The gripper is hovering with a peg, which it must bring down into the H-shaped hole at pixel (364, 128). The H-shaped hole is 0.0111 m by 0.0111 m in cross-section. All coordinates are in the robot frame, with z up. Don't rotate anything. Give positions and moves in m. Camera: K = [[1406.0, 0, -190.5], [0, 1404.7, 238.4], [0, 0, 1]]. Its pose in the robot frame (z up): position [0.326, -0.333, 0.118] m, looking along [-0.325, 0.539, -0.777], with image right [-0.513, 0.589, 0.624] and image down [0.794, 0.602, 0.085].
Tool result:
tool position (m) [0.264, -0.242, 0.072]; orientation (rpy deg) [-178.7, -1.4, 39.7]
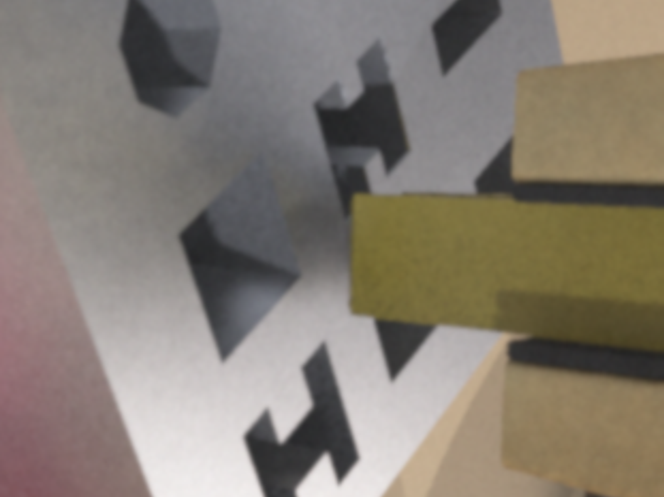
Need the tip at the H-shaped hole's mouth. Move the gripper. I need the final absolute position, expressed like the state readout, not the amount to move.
[0.256, -0.248, 0.070]
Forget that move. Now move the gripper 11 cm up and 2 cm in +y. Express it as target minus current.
[0.000, 0.020, 0.110]
